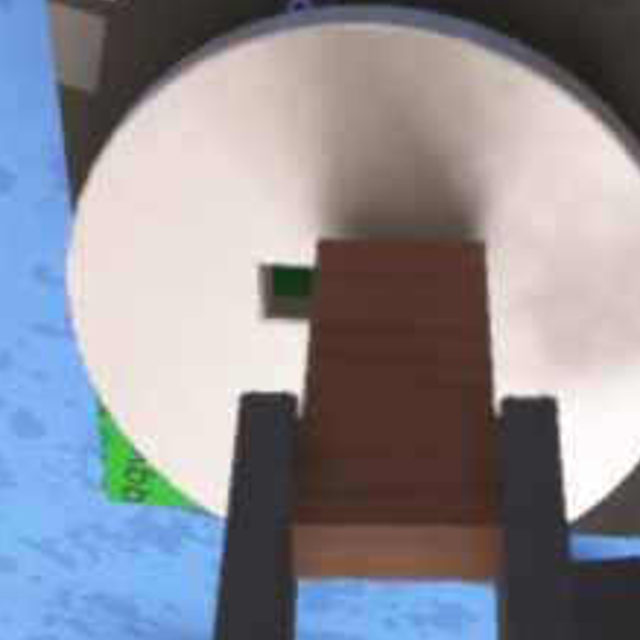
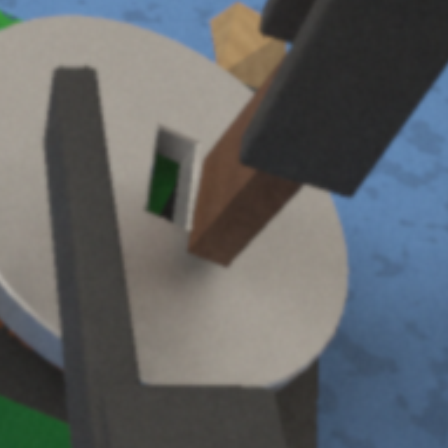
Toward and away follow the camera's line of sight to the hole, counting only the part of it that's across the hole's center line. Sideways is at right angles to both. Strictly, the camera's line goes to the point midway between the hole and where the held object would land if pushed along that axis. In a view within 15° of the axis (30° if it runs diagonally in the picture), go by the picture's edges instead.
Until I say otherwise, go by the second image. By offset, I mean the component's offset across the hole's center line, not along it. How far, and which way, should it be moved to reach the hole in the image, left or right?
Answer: 7.8 mm left

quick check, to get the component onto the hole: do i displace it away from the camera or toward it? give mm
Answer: away from the camera, 3.3 mm

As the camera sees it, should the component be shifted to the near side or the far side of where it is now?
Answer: the far side

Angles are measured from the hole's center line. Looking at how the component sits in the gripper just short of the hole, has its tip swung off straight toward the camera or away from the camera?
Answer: Its tip has swung 7° away from the camera.

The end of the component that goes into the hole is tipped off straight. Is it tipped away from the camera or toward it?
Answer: away

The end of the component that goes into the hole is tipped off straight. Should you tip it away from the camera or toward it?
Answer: toward
